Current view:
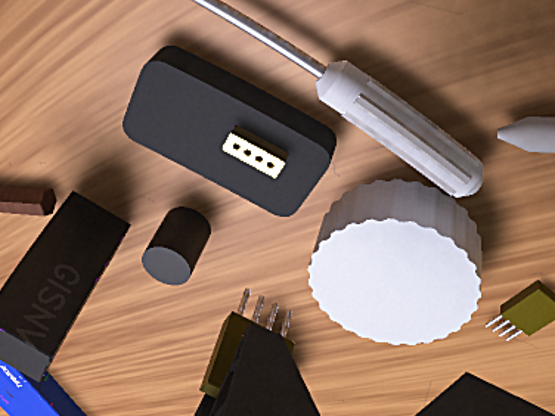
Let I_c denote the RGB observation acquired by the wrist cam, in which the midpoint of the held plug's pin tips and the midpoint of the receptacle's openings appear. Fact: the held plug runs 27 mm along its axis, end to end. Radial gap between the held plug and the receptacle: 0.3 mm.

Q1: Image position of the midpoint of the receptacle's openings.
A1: (253, 155)
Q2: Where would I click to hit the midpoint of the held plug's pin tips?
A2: (268, 301)
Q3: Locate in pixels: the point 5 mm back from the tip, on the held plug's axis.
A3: (263, 318)
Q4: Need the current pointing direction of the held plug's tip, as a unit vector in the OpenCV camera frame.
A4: [0.23, -0.79, 0.57]
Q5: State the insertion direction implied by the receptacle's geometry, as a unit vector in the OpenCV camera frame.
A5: [0.26, -0.77, 0.59]
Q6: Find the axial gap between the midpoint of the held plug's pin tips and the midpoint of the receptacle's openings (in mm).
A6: 45
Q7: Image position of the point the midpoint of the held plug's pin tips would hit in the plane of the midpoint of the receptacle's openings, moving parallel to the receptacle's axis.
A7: (310, 183)
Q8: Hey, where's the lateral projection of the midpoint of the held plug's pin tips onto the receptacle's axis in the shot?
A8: (197, 268)
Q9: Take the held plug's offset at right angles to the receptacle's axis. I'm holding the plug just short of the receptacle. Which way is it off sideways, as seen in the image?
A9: Right.
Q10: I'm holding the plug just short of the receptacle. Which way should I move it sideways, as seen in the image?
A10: Left.
